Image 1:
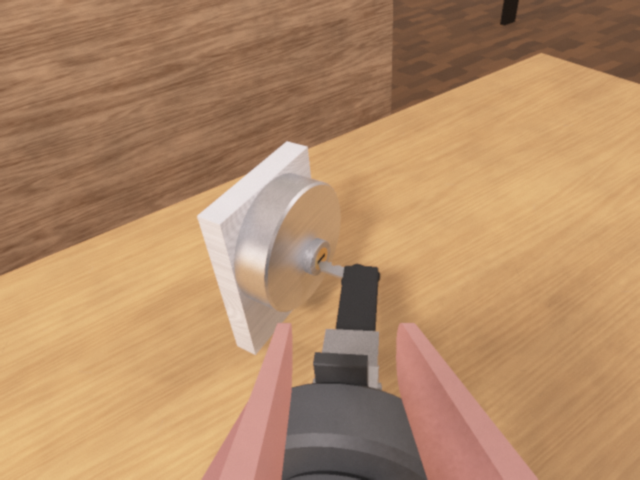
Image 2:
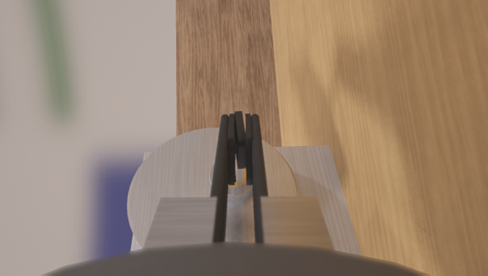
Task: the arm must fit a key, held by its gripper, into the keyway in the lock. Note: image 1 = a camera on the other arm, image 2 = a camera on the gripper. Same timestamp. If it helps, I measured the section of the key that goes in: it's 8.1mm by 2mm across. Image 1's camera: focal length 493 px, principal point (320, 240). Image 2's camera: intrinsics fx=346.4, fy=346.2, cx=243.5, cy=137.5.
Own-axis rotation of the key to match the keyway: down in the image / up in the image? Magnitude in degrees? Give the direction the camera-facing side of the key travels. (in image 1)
up, 2°
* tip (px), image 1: (319, 264)
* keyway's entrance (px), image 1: (321, 258)
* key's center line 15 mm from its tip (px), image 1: (341, 272)
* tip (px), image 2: (238, 178)
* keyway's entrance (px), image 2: (232, 174)
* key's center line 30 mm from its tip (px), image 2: (239, 136)
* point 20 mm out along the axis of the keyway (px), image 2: (233, 148)
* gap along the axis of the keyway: 0.2 mm
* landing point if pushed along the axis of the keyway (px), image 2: (238, 178)
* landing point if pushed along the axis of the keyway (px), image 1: (319, 263)
